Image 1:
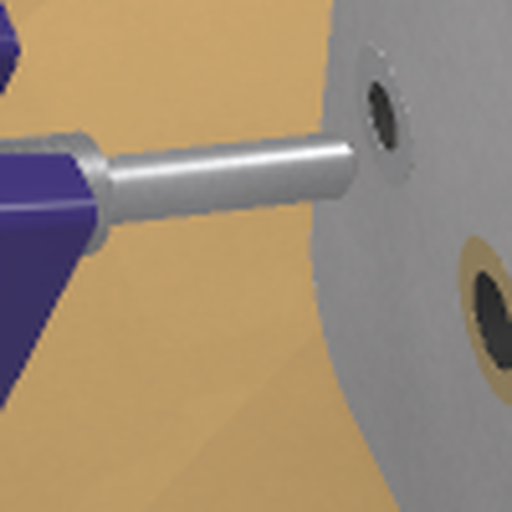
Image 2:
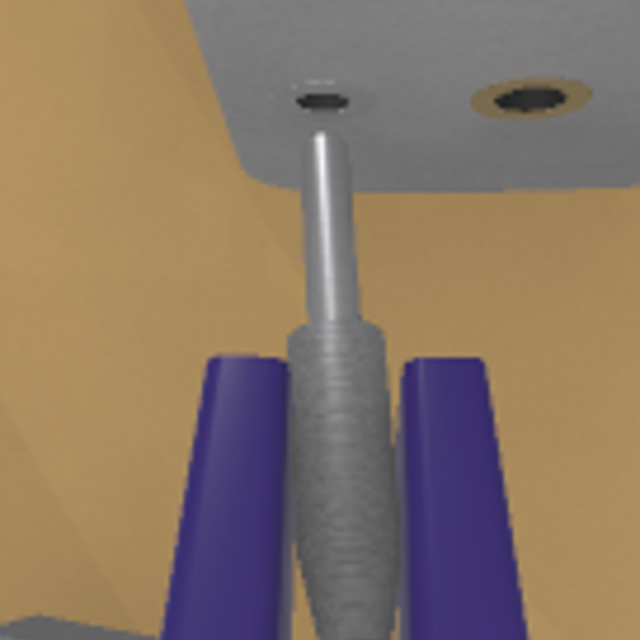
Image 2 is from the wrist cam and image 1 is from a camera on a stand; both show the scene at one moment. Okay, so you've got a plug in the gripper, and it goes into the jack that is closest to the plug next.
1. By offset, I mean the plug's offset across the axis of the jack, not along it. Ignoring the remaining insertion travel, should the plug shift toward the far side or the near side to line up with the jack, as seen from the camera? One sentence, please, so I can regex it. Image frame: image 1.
It should shift toward the near side.
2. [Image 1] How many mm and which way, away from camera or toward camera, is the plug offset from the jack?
2.7 mm away from the camera.
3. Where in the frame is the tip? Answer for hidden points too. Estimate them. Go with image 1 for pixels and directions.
(342, 164)
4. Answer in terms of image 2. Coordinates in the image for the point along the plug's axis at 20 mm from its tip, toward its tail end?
(337, 363)
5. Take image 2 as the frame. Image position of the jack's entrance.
(323, 101)
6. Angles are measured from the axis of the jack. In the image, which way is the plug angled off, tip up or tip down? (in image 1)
Tip down
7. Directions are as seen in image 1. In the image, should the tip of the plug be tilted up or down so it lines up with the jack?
up
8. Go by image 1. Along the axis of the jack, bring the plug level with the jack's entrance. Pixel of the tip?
(378, 154)
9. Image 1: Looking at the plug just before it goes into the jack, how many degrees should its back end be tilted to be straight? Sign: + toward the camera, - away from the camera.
-15°
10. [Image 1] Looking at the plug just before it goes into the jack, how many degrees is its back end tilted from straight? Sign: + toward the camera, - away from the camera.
+15°
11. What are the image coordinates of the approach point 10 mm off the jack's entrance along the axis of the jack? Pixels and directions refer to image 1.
(227, 157)
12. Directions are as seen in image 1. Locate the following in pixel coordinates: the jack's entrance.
(383, 116)
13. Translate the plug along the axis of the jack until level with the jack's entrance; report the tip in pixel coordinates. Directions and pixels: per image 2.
(323, 115)
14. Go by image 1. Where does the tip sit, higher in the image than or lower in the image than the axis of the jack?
Lower
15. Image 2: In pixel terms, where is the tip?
(323, 142)
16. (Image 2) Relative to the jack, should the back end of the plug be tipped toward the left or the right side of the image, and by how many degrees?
Toward the left side, 3 degrees
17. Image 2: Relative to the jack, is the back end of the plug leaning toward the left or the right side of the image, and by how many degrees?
Toward the right side, 3 degrees
